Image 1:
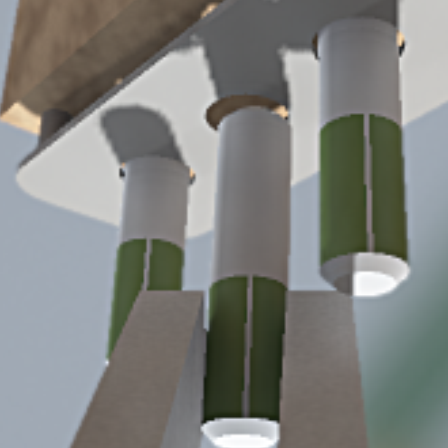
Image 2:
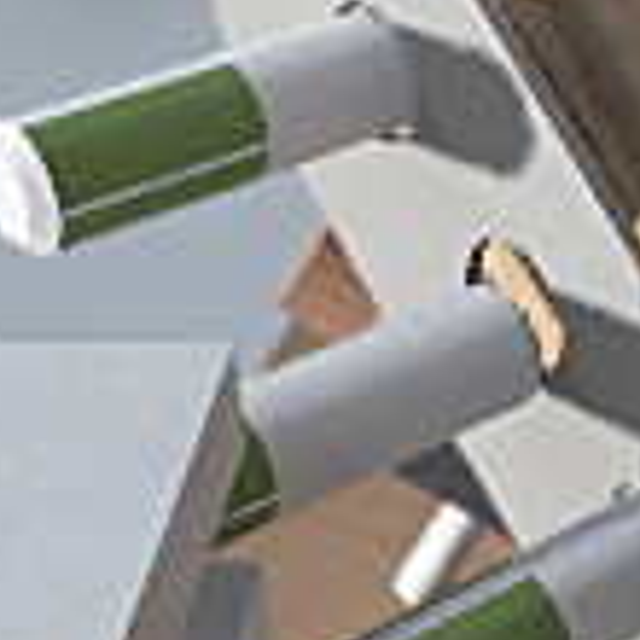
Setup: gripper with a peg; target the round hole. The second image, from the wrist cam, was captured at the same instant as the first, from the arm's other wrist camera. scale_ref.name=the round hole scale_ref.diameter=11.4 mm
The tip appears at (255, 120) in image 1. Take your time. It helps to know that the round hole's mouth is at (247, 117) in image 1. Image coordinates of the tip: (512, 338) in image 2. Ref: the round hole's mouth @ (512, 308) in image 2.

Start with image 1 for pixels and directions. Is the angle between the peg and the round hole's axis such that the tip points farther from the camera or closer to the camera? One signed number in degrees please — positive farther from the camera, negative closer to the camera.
1

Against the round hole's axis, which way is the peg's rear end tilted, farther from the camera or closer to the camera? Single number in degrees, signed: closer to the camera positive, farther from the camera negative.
1

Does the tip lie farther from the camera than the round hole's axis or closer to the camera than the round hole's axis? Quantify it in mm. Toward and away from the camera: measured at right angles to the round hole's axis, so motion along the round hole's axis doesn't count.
2 mm closer

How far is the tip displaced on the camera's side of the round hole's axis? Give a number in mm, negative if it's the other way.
2

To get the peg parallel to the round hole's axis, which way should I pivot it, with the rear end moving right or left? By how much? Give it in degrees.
0°
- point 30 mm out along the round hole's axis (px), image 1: (239, 325)
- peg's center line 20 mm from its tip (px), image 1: (250, 255)
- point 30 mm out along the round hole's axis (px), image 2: (171, 456)
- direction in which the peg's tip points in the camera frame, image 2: [0.71, -0.35, 0.61]
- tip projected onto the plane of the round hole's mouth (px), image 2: (528, 331)
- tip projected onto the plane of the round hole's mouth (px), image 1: (256, 110)

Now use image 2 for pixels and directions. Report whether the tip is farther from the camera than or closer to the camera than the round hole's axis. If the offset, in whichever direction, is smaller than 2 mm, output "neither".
neither
